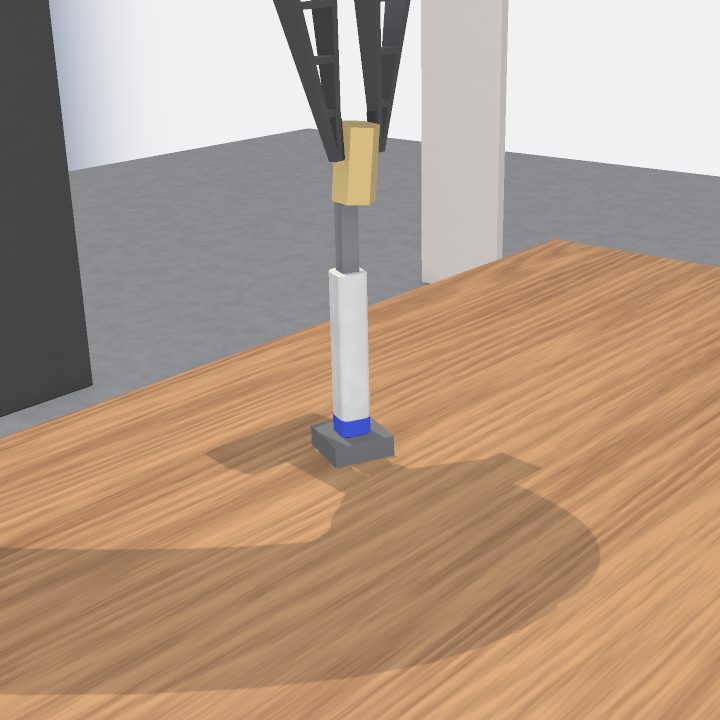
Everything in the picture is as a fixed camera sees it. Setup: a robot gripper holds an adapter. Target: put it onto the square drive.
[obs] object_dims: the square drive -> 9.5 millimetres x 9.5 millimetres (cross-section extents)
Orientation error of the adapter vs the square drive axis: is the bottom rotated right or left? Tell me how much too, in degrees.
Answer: 4 degrees left
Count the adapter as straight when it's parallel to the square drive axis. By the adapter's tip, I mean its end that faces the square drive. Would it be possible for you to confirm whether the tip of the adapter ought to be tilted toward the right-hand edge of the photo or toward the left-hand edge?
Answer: It ought to be tilted toward the right-hand edge.
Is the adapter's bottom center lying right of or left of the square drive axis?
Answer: Right
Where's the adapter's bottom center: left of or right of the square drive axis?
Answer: Right
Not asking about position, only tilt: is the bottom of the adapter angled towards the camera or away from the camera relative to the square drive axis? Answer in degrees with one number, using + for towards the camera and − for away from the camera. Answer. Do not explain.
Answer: -1
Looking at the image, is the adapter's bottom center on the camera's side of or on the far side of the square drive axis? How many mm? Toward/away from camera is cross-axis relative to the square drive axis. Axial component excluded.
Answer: Hard to tell from this view: probably between 7 mm to the camera's side and 4 mm to the far side. I'd look again from closer, or from another side.
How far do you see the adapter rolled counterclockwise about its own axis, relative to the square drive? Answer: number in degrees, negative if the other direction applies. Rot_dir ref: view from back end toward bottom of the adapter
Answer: +19
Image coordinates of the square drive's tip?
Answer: (345, 202)
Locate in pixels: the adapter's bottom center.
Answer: (353, 201)
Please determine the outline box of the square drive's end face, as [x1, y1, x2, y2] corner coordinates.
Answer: [333, 200, 358, 205]
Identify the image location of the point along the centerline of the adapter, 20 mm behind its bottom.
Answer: (355, 161)
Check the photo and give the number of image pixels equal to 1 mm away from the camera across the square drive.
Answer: 0.4
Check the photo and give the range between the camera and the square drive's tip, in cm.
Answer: 55.9 cm
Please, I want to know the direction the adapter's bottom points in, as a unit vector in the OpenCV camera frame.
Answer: [-0.05, 0.93, 0.37]
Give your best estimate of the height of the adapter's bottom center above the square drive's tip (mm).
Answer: 1
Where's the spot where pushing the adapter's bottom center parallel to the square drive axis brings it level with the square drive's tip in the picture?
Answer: (353, 203)
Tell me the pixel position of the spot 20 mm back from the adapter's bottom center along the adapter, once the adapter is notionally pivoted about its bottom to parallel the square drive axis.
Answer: (352, 161)
